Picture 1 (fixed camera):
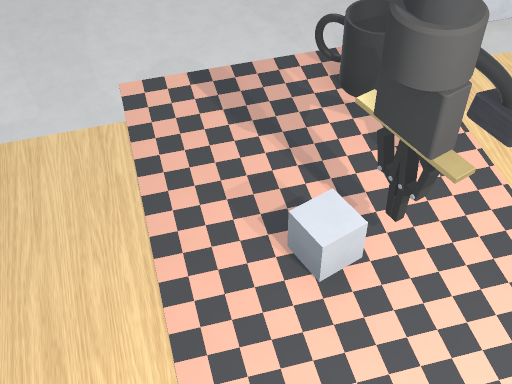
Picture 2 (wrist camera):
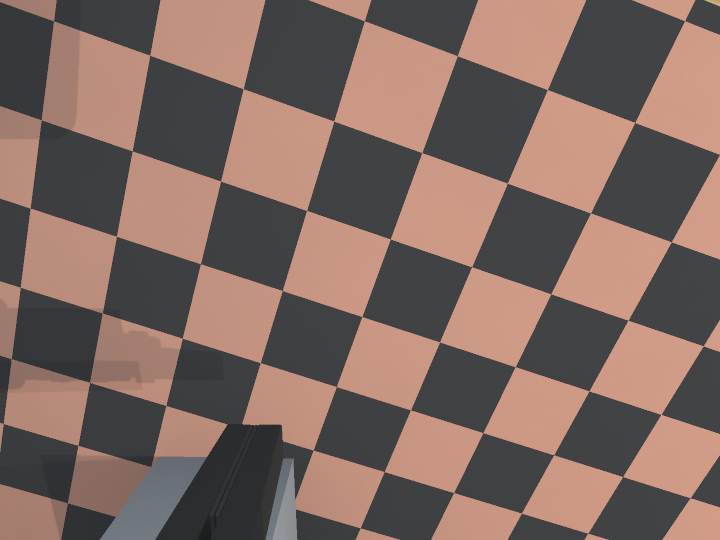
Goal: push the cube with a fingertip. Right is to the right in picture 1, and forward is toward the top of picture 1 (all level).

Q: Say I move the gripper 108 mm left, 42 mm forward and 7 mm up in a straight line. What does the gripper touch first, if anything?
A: The cube
